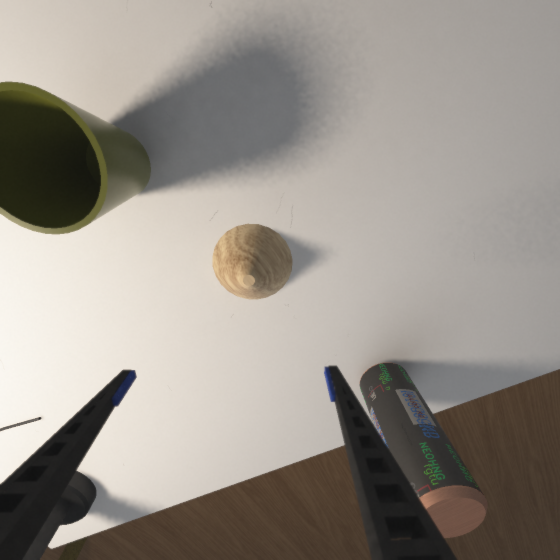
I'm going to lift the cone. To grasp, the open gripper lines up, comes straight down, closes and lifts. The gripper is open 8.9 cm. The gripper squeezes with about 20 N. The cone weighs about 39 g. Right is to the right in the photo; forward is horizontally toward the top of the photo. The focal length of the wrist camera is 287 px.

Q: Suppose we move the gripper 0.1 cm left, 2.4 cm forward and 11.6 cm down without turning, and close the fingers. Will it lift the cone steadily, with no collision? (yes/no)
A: no

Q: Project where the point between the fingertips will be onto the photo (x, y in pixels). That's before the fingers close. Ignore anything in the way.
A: (247, 252)

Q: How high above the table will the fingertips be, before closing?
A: 2.4 cm

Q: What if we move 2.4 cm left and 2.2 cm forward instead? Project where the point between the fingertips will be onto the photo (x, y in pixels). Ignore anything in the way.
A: (174, 332)

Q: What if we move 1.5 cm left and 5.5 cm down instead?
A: (219, 314)
